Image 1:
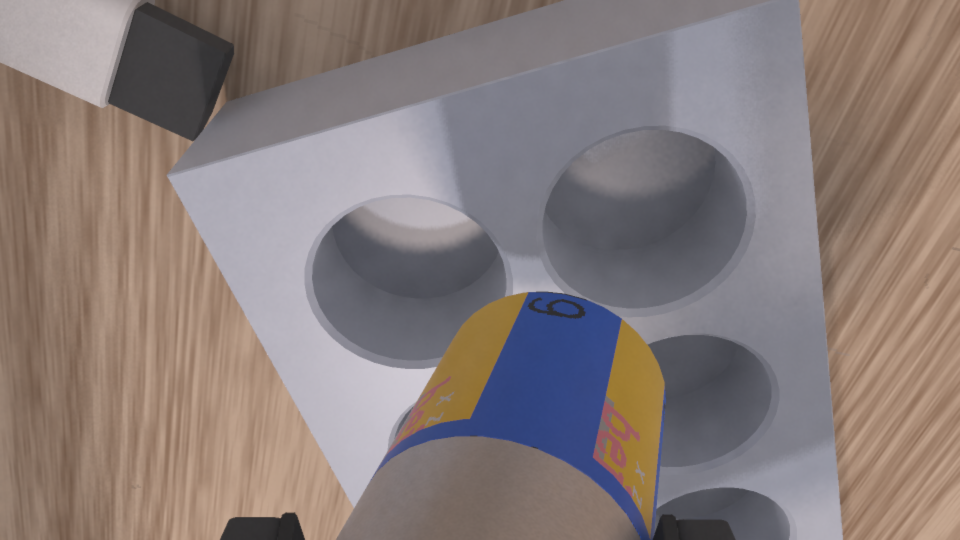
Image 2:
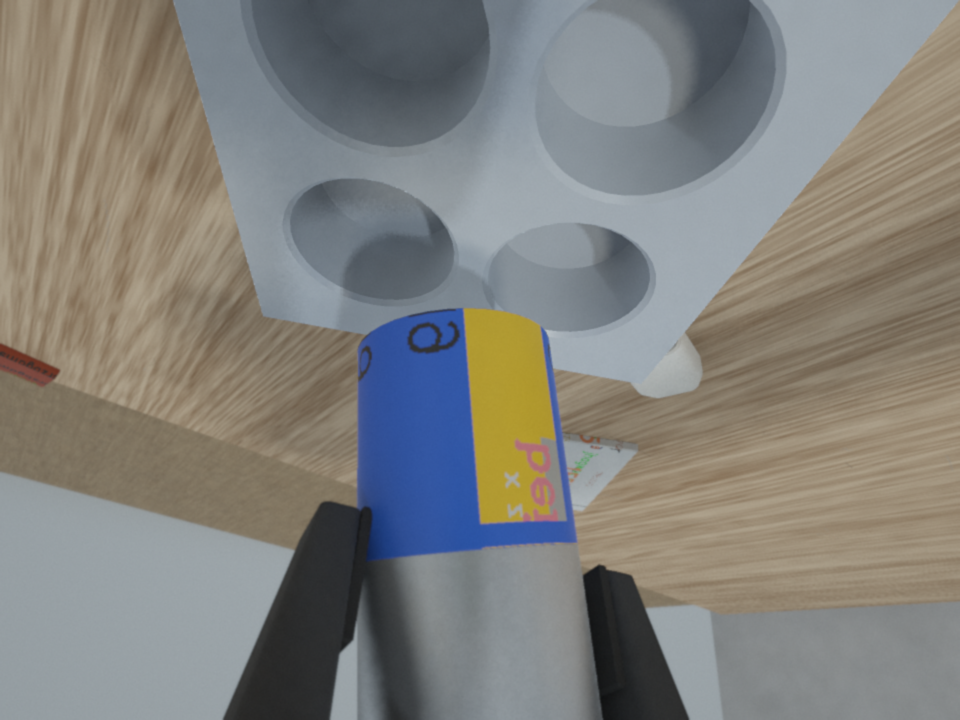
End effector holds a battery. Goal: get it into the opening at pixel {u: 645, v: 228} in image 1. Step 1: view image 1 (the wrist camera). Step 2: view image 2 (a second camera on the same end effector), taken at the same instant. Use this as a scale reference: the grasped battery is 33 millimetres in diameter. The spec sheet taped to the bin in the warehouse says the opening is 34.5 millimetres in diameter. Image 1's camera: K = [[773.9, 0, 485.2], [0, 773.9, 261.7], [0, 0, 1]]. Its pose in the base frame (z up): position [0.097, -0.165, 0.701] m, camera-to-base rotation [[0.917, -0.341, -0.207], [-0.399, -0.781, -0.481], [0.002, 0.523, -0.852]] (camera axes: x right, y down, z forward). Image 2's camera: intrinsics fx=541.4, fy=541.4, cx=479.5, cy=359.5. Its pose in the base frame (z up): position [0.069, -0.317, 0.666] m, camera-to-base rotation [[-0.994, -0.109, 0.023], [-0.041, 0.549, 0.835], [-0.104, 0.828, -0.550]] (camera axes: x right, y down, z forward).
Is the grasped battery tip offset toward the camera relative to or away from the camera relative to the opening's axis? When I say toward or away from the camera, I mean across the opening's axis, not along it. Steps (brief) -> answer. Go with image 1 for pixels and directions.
Image 1: leading end at (552, 389), opening at (645, 228)
Image 2: leading end at (454, 349), opening at (372, 250)
Let g be the gap along the axis, d the offset away from image 1's camera, and s the offset to the right in image 1
s ≈ -19.8 mm
In image 1 it looks 17.9 mm out along the axis: 0.52 g + 0.85 d + 0.12 s = 17.9
In image 2 it looks 11.8 mm out along the axis: 0.74 g - 0.66 d + 0.11 s = 11.8
Solving: g = 26.0 mm, d = 8.0 mm
Answer: Away

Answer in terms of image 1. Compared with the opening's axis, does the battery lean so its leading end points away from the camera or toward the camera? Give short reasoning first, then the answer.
Leading end at (552, 389)
20 mm back along its center line: (523, 478)
If it were straight, that would be at (563, 495)
The difference has a component of 19.3 px toward the camera
At about 5.64 px/mm, that's 19.3 / 5.64 = 3.4 mm
Its back end leans asin(3.4 / 20) = 10° that way, so its leading end points away from the camera
Answer: Away

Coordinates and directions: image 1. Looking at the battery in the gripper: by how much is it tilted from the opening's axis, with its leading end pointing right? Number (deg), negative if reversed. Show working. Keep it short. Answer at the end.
Leading end at (552, 389)
20 mm back along its center line: (523, 478)
If it were straight, that would be at (563, 495)
The difference has a component of 34.5 px left
At about 7.88 px/mm, that's 34.5 / 7.88 = 4.4 mm
Its back end leans asin(4.4 / 20) = 13° that way, so its leading end points right
Answer: 13
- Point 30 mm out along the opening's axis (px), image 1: (684, 336)
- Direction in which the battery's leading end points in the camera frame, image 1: [0.25, -0.41, 0.88]
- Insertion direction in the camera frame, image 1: [0.00, -0.52, 0.85]
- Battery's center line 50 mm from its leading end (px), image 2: (477, 677)
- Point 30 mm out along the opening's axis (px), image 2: (336, 370)
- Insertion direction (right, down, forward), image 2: [0.10, -0.83, 0.55]
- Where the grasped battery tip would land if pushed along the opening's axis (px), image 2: (471, 243)
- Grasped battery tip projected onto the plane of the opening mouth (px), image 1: (541, 291)
